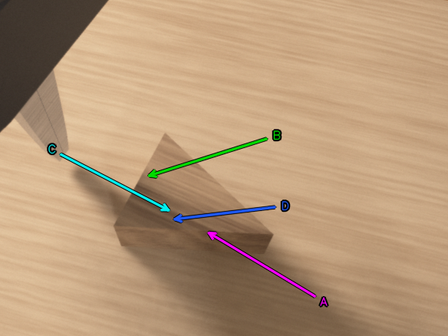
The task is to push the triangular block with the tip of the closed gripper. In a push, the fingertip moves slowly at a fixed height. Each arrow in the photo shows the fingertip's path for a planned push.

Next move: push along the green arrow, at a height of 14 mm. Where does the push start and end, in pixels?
From (266, 138) to (149, 175)

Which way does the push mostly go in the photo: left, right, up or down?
left

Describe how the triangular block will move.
It slides, and turns counterclockwise by about 40° (seen from above).
